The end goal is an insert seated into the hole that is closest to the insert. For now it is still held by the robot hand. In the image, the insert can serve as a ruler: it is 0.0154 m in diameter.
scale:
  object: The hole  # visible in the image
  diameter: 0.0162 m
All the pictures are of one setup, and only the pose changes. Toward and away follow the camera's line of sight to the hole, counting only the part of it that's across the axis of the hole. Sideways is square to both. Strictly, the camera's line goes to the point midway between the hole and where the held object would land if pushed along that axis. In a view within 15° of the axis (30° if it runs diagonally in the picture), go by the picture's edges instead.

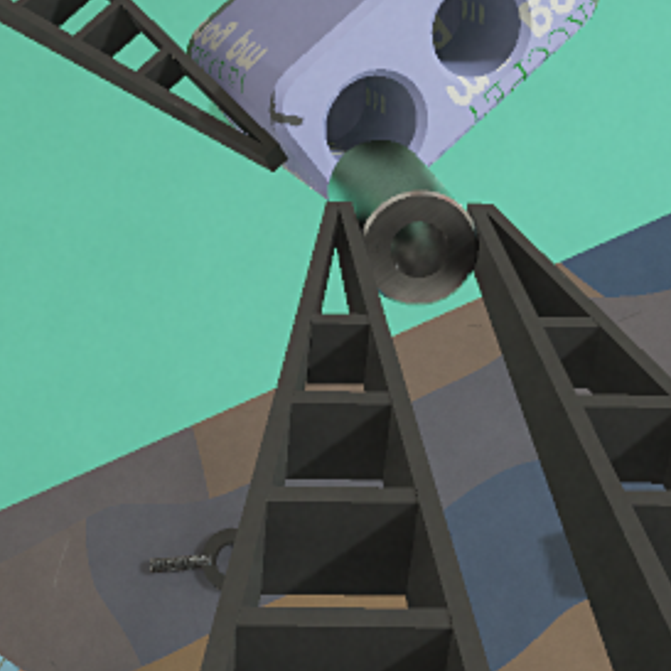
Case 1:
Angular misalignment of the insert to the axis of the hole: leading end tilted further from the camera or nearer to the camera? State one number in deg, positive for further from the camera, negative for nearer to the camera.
15
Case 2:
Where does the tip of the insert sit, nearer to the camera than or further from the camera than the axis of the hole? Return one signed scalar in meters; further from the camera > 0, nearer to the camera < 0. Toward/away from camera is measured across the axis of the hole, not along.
-0.0010

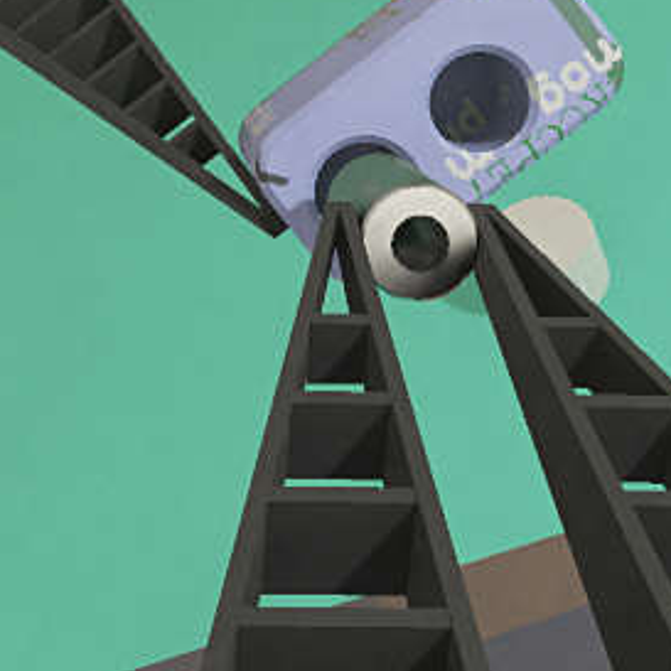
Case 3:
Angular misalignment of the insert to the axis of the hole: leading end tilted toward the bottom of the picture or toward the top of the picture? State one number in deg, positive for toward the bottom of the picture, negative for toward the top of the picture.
0
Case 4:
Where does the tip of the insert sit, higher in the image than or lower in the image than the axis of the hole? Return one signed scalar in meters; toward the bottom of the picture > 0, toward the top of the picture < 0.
0.0000
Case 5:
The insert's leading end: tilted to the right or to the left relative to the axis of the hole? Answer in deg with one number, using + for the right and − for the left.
0

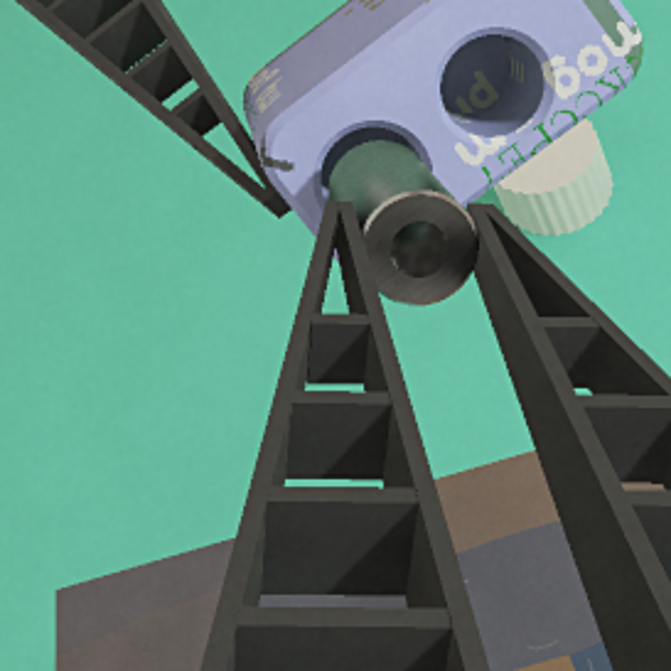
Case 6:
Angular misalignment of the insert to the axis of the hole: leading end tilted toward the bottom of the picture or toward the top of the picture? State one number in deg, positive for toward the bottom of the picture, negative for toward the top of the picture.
0
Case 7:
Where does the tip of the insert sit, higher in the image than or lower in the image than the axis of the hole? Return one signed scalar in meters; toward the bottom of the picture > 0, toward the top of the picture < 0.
0.0001
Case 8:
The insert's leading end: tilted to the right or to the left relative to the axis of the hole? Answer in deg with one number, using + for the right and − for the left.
0

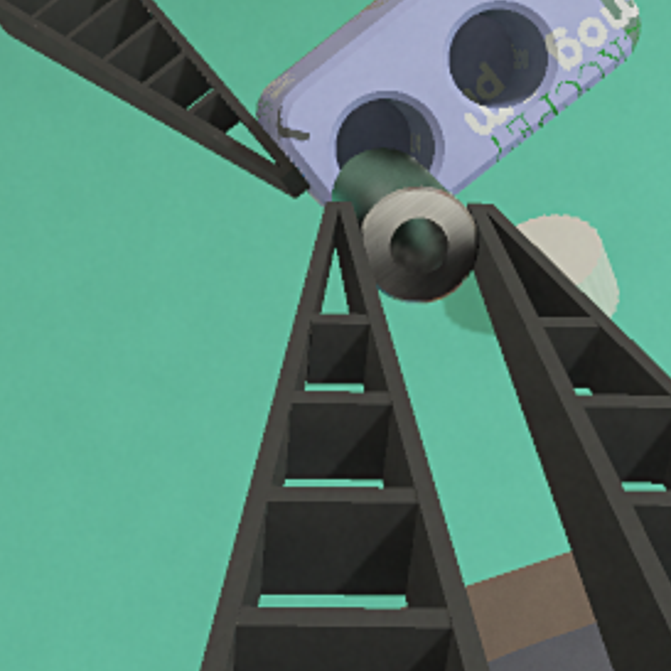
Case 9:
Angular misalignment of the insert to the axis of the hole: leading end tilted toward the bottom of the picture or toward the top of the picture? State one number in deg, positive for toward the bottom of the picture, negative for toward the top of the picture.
-6
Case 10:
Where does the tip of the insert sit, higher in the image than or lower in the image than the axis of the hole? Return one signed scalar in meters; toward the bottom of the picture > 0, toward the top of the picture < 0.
0.0066
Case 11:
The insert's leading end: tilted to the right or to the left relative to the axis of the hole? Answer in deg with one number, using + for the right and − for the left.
1

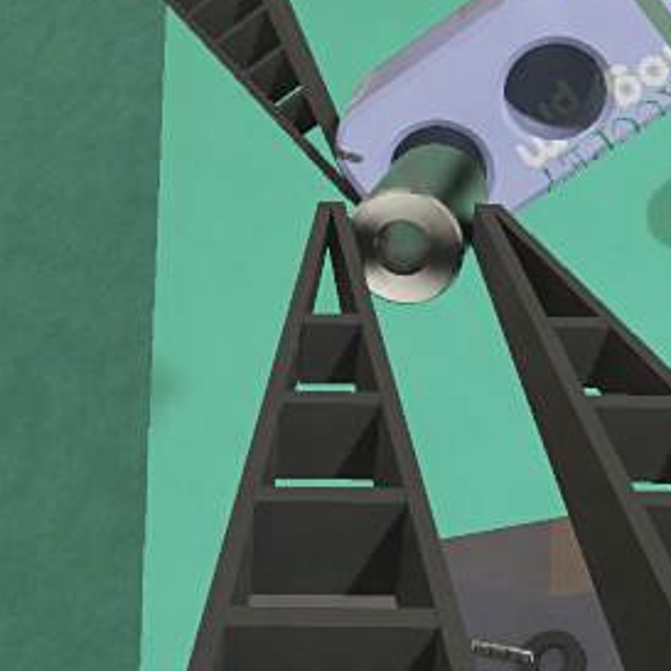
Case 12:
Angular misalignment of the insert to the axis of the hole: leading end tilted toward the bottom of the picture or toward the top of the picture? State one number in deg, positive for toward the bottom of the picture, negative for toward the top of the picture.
0
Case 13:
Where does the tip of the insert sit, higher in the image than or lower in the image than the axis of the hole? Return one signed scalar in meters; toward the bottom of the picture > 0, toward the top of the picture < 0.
-0.0021
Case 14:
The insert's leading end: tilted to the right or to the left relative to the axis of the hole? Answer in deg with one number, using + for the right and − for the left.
7

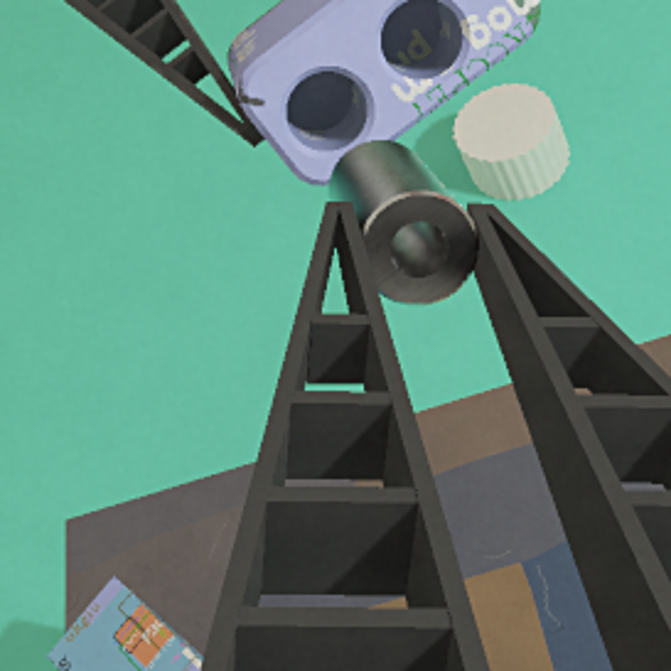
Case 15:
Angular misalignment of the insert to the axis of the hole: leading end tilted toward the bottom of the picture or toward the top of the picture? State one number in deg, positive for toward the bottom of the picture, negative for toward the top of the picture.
0
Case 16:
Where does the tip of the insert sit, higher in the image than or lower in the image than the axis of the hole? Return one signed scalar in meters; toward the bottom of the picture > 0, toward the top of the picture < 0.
0.0000
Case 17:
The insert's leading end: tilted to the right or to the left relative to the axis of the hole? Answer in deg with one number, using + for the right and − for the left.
0

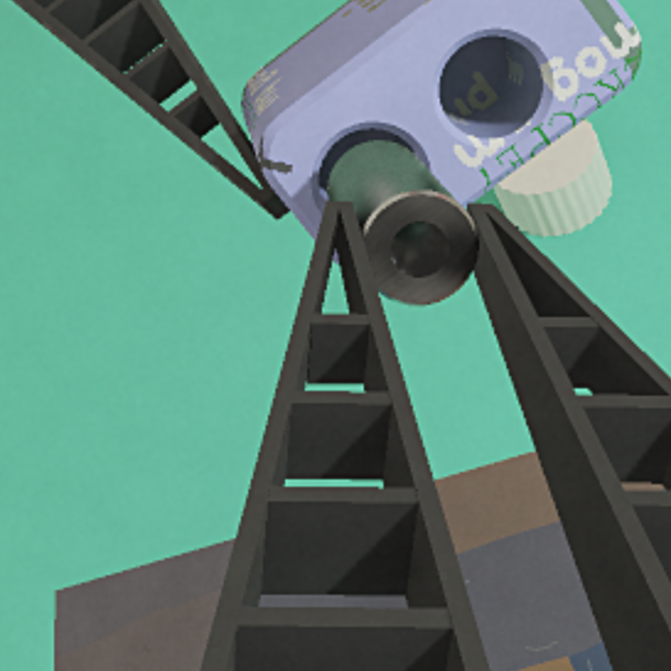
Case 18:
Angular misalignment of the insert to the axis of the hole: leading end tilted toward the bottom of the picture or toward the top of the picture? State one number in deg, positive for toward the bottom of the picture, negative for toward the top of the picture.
0
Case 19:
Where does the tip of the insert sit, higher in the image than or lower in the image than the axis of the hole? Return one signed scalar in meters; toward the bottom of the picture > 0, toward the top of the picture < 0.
-0.0001
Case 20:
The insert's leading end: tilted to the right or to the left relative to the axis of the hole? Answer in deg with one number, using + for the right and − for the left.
0

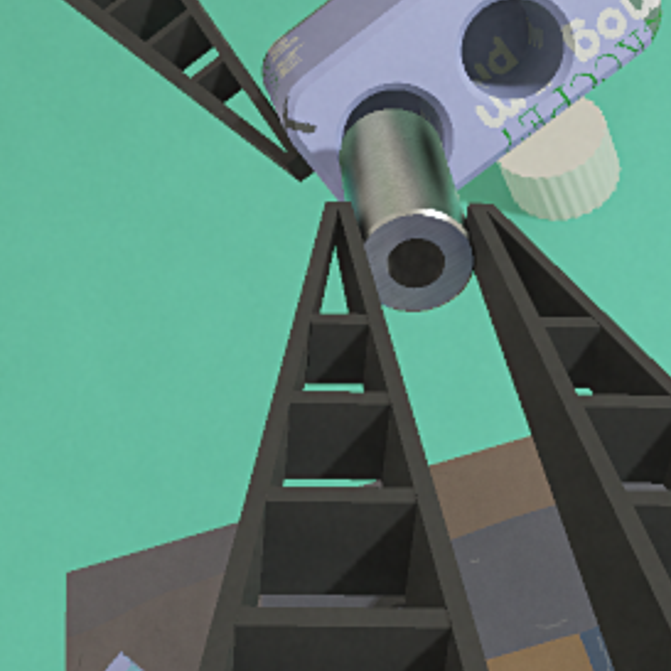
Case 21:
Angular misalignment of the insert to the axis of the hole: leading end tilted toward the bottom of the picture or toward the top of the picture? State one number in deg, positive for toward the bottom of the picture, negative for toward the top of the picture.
-14
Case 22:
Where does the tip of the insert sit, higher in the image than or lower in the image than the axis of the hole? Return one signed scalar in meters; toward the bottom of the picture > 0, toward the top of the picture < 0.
0.0000
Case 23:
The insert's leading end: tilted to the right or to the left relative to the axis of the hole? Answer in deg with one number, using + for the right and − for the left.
3
